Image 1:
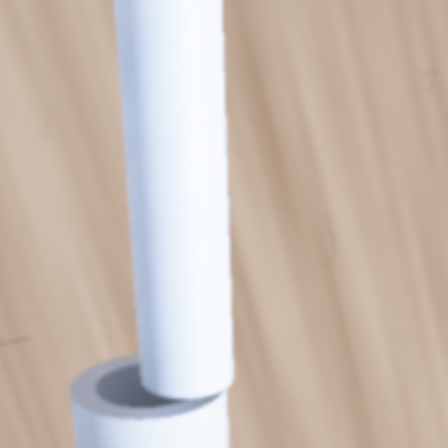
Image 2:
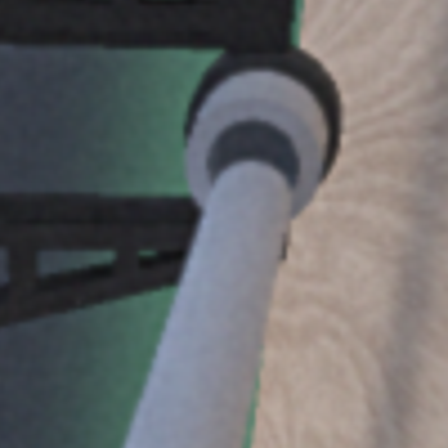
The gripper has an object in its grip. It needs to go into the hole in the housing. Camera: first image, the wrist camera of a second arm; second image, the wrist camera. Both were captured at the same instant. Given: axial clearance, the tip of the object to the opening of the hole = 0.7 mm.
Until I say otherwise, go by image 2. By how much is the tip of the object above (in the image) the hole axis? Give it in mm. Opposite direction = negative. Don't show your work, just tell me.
-3.5
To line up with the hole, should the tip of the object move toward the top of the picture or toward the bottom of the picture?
up
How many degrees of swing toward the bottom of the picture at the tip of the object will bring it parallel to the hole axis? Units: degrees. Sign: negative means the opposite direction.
0
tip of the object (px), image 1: (187, 378)
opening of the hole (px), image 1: (148, 384)
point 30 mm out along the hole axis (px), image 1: (123, 26)
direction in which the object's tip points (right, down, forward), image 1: [0.00, 0.87, 0.49]
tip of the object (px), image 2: (251, 200)
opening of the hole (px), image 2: (253, 165)
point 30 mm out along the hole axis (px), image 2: (229, 249)
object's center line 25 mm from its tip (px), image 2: (232, 273)
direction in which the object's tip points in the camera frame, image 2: [0.04, -0.38, 0.92]
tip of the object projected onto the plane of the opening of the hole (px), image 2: (251, 199)
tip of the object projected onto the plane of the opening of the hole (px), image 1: (187, 385)
